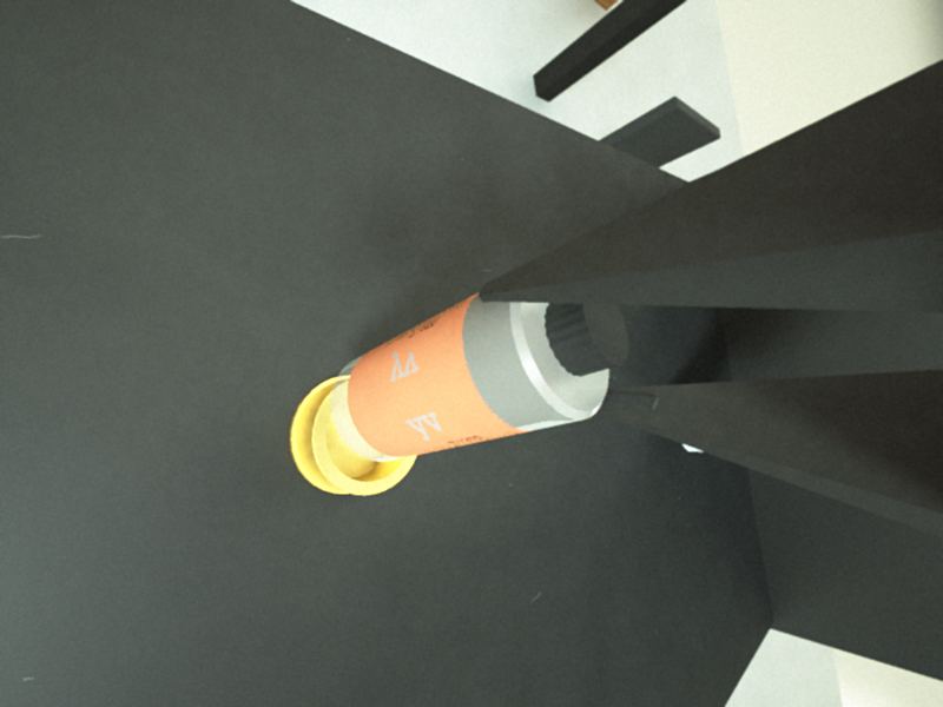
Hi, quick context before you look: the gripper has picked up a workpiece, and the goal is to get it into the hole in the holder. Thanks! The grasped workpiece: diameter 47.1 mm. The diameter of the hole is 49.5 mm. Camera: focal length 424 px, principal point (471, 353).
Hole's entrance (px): (371, 433)
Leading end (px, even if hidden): (378, 407)
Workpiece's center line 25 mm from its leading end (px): (412, 394)
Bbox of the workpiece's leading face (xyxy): [333, 361, 417, 457]
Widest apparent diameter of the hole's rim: 95 px
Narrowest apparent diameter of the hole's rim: 85 px
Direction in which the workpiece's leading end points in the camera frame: [-0.69, 0.29, 0.66]
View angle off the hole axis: 27°
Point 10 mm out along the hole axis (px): (381, 433)
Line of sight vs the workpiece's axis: 35°
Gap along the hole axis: 37.2 mm
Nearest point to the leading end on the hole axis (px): (409, 434)
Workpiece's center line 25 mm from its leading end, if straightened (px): (408, 405)
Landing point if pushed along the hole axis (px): (343, 410)
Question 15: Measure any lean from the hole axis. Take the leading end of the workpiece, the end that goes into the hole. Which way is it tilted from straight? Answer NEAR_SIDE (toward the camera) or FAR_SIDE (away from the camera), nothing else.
NEAR_SIDE
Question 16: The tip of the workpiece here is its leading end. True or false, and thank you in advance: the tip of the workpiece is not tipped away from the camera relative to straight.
True
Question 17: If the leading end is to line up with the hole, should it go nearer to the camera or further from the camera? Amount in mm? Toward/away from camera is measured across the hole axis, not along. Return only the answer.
Further, 16.1 mm
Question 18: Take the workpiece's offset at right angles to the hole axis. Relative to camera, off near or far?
Near
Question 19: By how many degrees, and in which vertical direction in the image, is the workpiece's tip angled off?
10° down
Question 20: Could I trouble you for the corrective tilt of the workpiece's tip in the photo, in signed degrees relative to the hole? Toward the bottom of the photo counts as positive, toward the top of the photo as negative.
-10°
